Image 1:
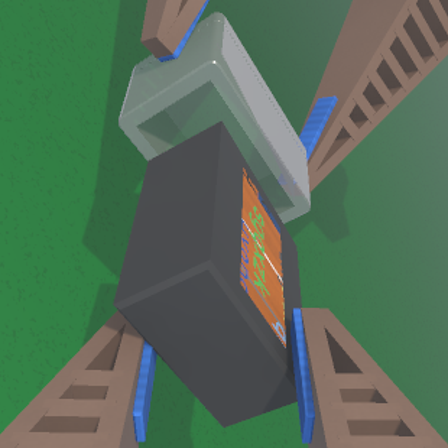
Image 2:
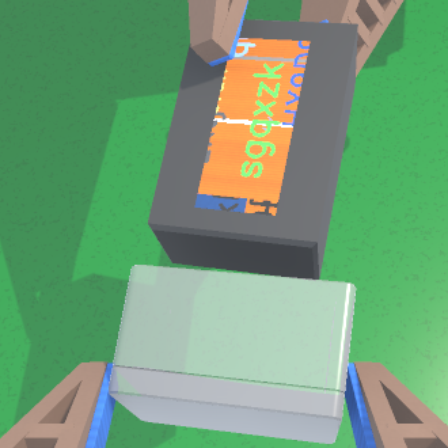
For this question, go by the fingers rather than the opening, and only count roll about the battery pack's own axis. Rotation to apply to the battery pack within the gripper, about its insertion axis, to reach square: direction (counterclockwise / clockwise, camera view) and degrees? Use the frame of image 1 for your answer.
clockwise, 31°
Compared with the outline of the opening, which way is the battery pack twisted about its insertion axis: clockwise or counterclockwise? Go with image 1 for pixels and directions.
It's twisted clockwise.
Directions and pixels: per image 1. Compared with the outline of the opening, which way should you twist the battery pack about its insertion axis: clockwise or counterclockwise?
Twist it counterclockwise.
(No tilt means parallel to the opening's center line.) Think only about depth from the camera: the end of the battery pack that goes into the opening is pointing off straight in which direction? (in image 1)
Away from the camera
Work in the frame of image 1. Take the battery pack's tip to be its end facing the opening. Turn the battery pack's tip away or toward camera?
toward
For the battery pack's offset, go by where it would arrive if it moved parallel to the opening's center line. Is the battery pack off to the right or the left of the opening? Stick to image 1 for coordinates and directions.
It's off to the right.
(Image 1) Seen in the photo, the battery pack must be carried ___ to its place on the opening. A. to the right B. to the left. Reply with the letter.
B
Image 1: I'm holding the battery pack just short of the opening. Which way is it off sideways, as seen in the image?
Right.
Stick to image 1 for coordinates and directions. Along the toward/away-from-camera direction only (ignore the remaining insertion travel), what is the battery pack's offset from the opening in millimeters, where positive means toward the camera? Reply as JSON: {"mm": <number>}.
{"mm": -2.5}
